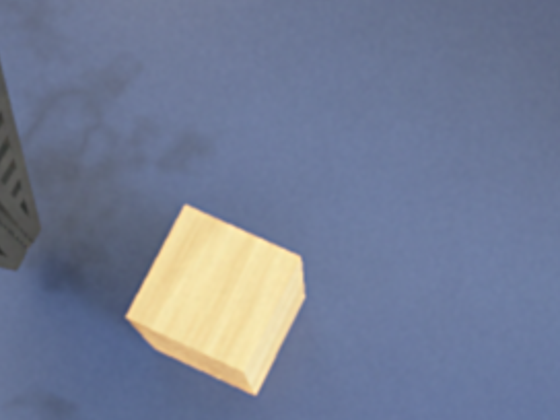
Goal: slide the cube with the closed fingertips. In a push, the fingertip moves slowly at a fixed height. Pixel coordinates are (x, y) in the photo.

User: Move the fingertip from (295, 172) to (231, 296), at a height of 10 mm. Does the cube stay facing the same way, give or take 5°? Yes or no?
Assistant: Yes
